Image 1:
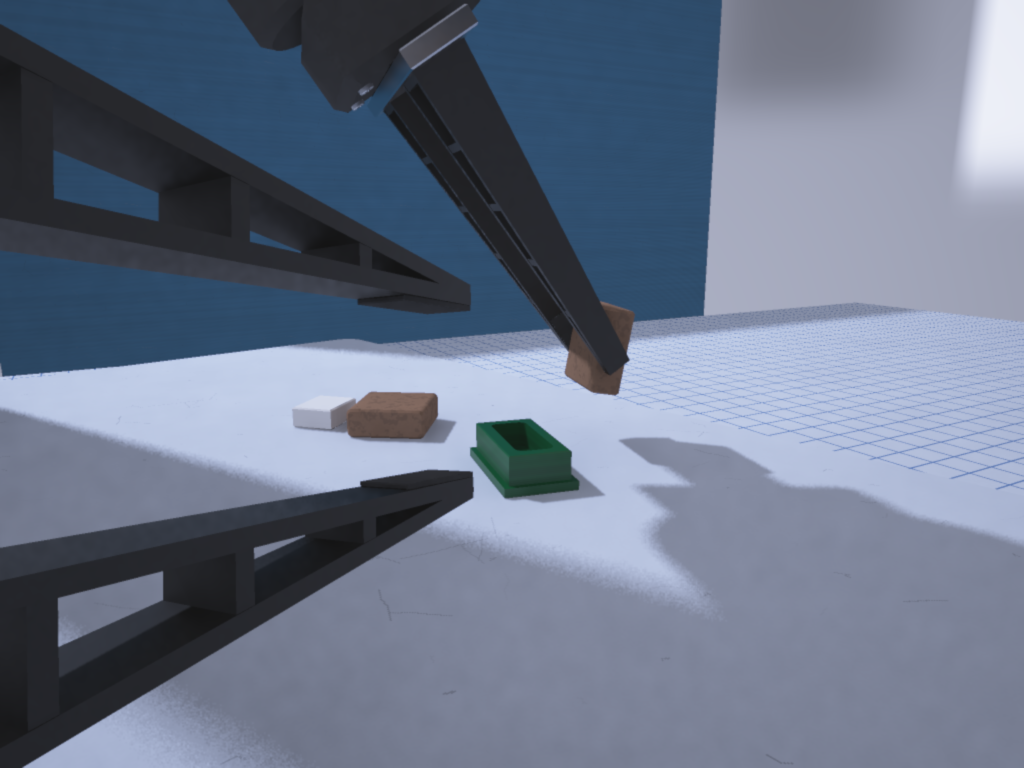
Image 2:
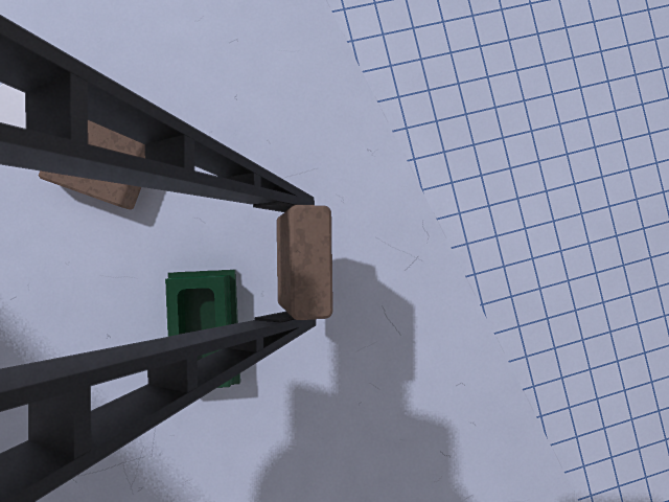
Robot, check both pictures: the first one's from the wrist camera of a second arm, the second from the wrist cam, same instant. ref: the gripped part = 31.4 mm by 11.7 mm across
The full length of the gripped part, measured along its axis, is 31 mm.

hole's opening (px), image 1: (520, 435)
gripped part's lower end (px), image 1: (589, 385)
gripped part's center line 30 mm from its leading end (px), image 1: (605, 308)
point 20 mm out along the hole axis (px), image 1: (521, 378)
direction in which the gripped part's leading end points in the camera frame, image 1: [-0.17, 0.97, 0.18]
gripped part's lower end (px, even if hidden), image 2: (293, 260)
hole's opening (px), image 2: (197, 333)
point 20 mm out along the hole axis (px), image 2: (181, 345)
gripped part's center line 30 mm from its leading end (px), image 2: (311, 262)
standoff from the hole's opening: 9.8 mm
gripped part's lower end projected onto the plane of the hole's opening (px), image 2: (294, 260)
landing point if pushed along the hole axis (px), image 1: (589, 409)
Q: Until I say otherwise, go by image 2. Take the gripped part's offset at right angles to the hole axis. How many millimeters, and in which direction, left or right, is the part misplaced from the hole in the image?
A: 34.9 mm, right
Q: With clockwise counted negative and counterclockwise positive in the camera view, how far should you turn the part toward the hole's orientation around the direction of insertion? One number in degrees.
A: +1.7°
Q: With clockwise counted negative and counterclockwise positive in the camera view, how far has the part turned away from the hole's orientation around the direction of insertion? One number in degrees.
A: -1.7°
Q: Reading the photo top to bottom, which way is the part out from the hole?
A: Toward the top
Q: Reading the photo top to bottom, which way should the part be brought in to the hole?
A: Toward the bottom
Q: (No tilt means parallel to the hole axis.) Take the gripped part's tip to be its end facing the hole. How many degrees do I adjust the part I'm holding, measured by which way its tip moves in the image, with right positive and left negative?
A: 10.1°
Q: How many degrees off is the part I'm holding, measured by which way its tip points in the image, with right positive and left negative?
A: -10.1°
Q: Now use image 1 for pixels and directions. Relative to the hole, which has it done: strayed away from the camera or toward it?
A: away
